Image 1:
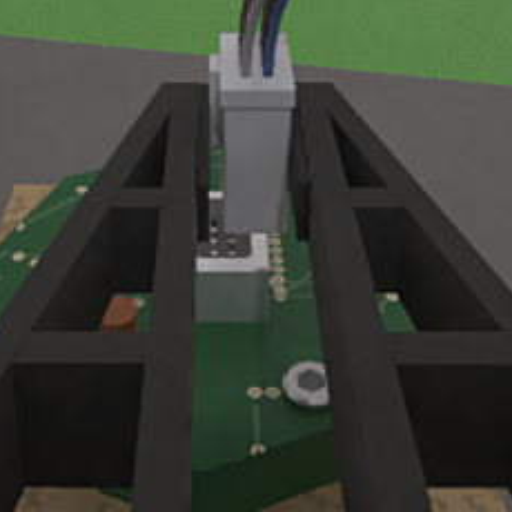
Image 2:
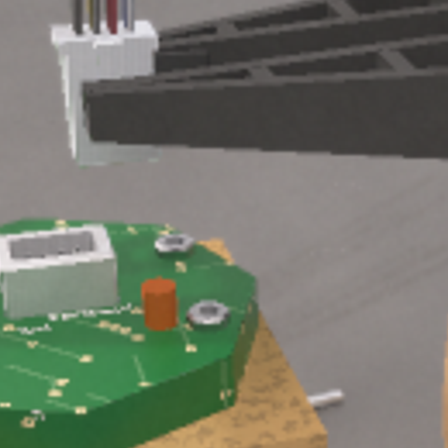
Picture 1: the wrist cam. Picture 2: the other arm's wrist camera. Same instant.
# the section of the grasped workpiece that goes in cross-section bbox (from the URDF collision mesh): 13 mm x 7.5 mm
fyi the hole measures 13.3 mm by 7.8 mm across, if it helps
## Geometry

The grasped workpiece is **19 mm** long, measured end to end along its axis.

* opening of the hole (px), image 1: [222, 226]
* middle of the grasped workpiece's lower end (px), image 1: [252, 201]
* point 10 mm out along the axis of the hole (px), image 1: [223, 165]
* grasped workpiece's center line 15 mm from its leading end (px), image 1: [254, 93]
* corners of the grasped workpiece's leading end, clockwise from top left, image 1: [221, 171], [280, 171], [287, 235], [222, 235]
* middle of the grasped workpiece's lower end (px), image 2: [116, 154]
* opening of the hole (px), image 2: [52, 245]
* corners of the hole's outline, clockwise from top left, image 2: [6, 240], [91, 230], [99, 251], [11, 261]
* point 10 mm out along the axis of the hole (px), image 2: [44, 186]
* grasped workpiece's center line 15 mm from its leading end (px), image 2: [106, 59]
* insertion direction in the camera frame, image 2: [-0.04, 0.81, 0.59]
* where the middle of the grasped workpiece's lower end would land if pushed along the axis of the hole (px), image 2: [124, 227]
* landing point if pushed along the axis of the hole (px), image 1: [251, 284]
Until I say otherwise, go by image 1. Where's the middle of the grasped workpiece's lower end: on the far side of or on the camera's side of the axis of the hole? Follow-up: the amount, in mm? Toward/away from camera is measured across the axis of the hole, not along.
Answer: camera's side, 11.7 mm
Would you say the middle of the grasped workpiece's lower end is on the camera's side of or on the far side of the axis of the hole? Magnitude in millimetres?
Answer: camera's side, 11.7 mm
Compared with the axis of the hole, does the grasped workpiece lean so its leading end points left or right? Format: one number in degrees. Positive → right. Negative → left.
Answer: 0
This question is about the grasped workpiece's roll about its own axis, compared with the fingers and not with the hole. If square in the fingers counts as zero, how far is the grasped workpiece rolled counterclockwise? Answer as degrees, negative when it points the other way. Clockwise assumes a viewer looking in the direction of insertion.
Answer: 0
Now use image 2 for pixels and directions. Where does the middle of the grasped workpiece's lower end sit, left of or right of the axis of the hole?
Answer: right
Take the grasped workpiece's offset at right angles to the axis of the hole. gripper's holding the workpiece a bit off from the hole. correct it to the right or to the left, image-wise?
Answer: to the left
